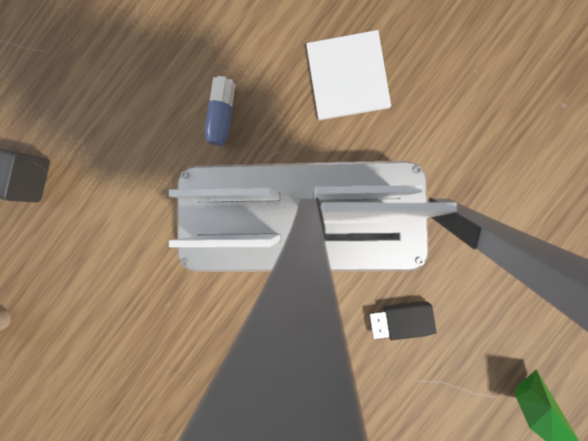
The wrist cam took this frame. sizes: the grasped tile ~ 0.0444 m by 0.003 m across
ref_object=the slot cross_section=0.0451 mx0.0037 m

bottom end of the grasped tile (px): [357, 220]
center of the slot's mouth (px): [357, 237]
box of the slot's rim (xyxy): [314, 233, 400, 241]
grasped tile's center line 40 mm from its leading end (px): [382, 210]
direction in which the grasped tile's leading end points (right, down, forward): [0.00, 0.12, 0.99]
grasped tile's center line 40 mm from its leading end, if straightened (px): [377, 221]
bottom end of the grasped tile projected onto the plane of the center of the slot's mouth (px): [356, 220]
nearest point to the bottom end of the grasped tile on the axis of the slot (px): [358, 237]
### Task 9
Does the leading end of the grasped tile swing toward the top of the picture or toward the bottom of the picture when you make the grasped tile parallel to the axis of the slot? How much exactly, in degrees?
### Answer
up, 6°
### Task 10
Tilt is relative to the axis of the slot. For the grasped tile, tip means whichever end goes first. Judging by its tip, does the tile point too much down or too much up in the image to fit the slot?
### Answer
down
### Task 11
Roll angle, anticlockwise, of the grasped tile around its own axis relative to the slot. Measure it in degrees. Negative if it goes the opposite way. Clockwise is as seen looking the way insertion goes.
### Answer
-1
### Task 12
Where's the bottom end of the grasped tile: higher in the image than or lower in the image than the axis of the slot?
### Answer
higher
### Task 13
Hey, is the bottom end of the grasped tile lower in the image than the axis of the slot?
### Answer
no
